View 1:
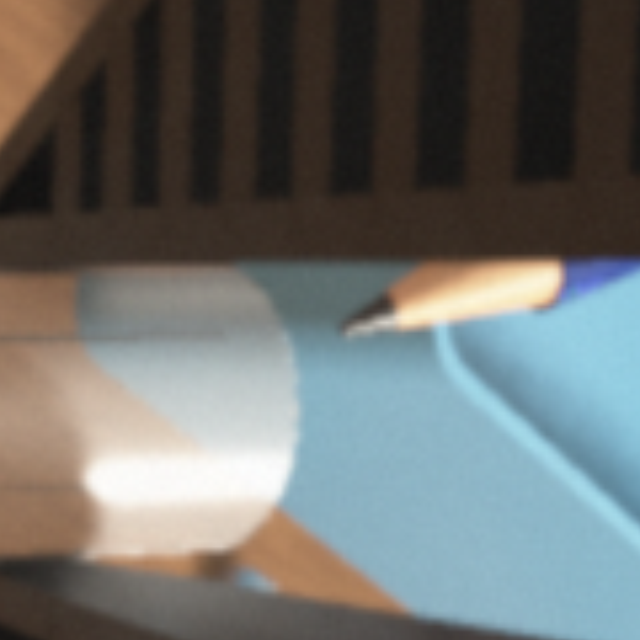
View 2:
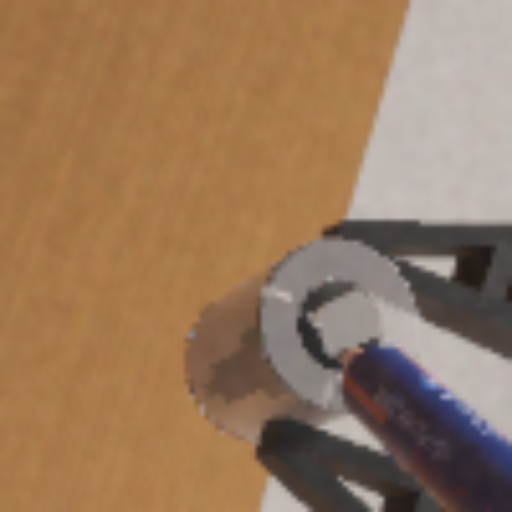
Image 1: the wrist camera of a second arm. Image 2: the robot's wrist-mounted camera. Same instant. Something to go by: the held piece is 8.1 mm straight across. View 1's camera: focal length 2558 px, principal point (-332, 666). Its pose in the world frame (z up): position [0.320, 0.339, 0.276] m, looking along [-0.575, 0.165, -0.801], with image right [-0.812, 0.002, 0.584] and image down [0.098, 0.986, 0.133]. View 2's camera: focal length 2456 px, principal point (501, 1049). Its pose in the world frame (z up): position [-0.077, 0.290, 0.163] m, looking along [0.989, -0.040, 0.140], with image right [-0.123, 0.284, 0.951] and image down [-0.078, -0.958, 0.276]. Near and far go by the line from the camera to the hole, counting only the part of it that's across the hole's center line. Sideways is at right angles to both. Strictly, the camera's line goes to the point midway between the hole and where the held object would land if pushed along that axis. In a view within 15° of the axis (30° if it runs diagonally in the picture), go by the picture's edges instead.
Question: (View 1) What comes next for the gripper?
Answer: Tilt the held piece's rear end 19 degrees down in the image and 7 degrees away from the camera, pivoting on its leading end. Move the held piece 5 mm down in the image and 1 mm towards the camera. Then push it straight in.
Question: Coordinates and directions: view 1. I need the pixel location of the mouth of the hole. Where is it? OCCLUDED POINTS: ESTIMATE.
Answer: (215, 407)
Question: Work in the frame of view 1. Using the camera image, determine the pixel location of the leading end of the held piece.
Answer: (342, 329)
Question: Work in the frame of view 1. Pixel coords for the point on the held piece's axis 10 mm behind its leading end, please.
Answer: (467, 278)
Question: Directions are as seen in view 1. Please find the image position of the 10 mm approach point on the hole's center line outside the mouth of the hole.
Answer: (342, 403)
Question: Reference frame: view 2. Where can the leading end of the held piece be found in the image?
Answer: (343, 351)
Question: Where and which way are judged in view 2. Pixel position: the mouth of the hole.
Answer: (340, 325)
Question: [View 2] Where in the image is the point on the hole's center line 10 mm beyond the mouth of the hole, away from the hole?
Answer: (366, 312)
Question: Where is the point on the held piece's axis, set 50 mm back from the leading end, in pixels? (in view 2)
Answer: (488, 486)
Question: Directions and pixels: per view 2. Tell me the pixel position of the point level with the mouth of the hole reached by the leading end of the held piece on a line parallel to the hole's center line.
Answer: (315, 364)
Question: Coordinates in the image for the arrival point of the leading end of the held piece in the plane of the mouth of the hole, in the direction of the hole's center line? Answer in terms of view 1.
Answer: (205, 332)
